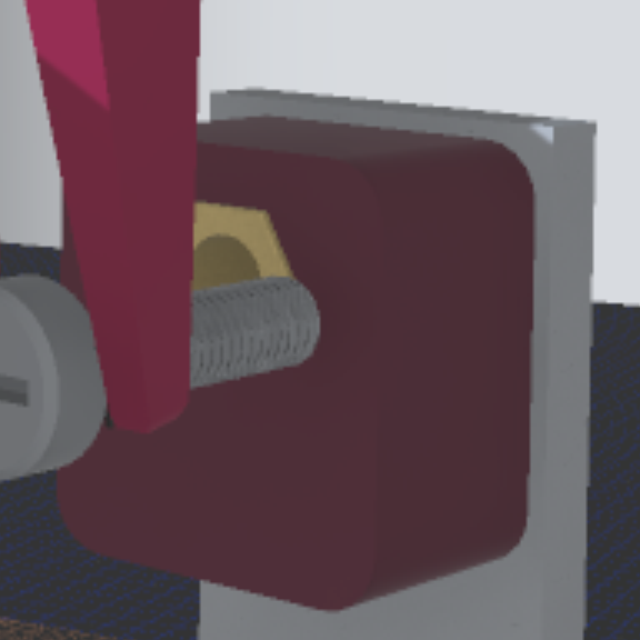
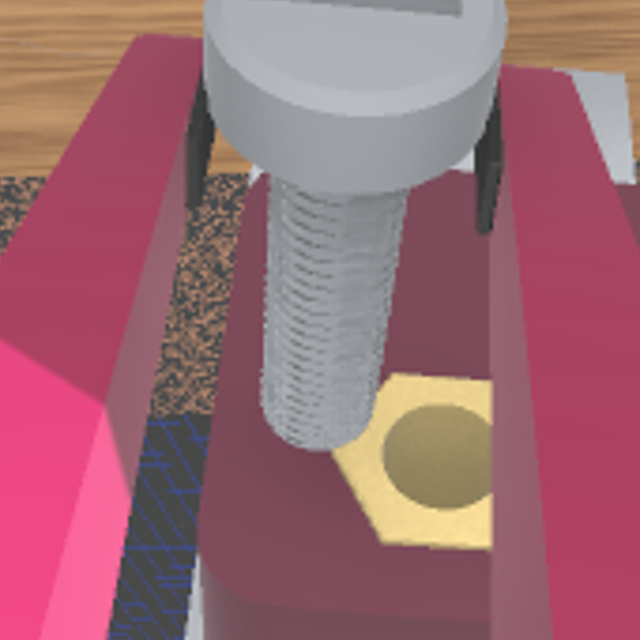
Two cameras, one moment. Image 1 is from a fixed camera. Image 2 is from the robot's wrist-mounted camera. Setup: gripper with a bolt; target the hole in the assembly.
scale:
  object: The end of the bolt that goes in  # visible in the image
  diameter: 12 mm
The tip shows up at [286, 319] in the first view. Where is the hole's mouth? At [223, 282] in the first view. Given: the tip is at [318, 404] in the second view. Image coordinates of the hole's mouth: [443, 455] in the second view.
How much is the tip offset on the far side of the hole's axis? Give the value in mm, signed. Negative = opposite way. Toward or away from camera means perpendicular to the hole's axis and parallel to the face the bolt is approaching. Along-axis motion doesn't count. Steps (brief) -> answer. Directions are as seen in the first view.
The first view: tip at [286, 319], hole at [223, 282]
The second view: tip at [318, 404], hole at [443, 455]
Let g be the gap along the axis, d the offset away from the first view's camera, and s the offset downward in the first view
s ≈ 6.3 mm
In the first view it looks -7.2 mm out along the axis: 0.64 g + 0.77 d - 0.01 s = -7.2
In the second view it looks -13.9 mm across the axis (right is positive): 0.9 d - 0.43 s = -13.9
Solving: g = 3.8 mm, d = -12.4 mm
So: -12.4
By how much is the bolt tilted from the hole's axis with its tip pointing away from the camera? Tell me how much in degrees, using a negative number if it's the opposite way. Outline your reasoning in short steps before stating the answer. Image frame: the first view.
If it were straight, the bolt would be seen about 38° from end-on
It's seen about 39° from end-on
Its back end leans 39 - 38 = 1° away from the camera, so its tip points towards the camera
So: -1
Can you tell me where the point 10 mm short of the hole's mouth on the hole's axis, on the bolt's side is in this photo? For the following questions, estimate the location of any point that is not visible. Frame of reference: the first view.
[176, 290]
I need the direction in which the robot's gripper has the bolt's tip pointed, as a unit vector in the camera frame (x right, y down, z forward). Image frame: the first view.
[0.68, -0.01, 0.74]
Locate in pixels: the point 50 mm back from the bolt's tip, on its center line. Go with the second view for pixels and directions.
[350, 64]
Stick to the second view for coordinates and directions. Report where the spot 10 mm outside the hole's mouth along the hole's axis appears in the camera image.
[454, 407]
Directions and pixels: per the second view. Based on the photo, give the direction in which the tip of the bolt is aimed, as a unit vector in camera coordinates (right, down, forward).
[-0.06, 0.74, 0.67]
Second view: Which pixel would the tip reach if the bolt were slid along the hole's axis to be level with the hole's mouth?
[316, 422]
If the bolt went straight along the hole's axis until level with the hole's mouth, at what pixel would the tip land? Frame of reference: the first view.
[303, 316]
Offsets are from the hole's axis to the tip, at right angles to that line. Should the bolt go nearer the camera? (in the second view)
Yes
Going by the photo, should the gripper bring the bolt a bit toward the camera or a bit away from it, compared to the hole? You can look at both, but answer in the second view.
A bit toward the camera, 1.6 mm.
